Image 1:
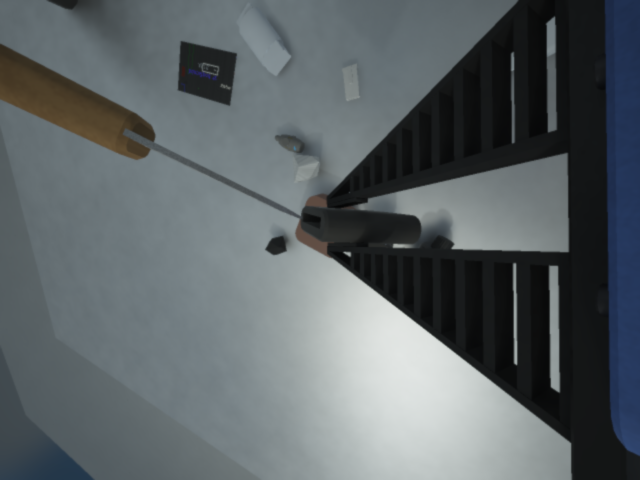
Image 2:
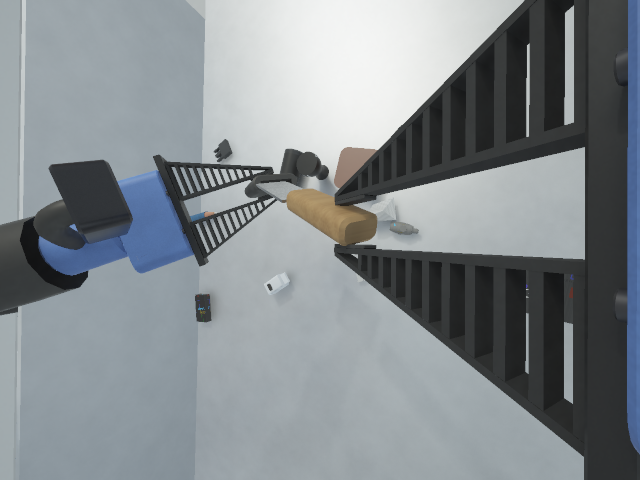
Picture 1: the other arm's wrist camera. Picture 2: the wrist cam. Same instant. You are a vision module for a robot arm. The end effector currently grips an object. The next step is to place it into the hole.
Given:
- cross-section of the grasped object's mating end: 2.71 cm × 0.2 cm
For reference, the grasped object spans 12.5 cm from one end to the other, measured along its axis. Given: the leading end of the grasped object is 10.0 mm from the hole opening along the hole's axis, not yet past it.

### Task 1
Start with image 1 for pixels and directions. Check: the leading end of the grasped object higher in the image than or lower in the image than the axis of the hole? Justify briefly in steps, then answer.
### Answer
Leading end at (294, 215), hole at (310, 219)
Gap along the axis ≈ 10.0 mm
Pushed straight in, it lands at (316, 217)
Its miss has a component of 3.1 px toward the top of the picture
Scale that way ≈ 2.18 px/mm
Offset = 3.1 / 2.18 = 1.4 mm
So: higher
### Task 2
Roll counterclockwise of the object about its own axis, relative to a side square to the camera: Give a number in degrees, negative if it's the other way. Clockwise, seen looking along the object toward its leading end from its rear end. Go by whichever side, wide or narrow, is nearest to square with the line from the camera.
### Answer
1
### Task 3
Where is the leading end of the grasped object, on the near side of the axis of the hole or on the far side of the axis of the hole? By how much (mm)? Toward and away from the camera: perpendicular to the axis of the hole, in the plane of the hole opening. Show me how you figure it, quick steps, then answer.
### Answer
Image 1: leading end at (294, 215), hole at (310, 219)
Image 2: leading end at (270, 183), hole at (276, 182)
Let g be the gap along the axis, d the offset away from image 1's camera, and s the offset downward in image 1
s ≈ -1.4 mm
In image 1 it looks 7.0 mm out along the axis: 0.96 g + 0.28 d = 7.0
In image 2 it looks -4.9 mm out along the axis: 0.36 g + 0.85 d + 0.38 s = -4.9
Solving: g = 10.0 mm, d = -9.4 mm
So: 9.4 mm to the near side
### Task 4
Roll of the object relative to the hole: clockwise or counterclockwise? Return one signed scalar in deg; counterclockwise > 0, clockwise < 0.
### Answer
0
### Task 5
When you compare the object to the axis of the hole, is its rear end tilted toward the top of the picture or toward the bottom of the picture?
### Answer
up
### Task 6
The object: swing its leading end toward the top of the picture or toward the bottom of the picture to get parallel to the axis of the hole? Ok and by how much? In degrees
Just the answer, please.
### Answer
22° up
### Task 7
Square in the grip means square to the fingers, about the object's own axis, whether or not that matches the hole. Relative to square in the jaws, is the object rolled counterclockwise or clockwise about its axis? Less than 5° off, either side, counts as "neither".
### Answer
counterclockwise
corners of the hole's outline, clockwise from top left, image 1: (303, 212), (321, 217), (320, 229), (302, 221)
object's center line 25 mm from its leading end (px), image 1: (239, 188)
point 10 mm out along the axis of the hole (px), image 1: (290, 218)
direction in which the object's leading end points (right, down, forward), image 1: [0.87, 0.40, 0.30]
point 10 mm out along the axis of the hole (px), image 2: (280, 179)
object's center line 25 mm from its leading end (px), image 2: (281, 188)
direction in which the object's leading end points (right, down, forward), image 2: [-0.47, -0.37, 0.80]
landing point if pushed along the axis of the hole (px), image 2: (267, 185)
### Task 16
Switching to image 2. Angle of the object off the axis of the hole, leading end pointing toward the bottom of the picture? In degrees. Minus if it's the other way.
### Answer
-21
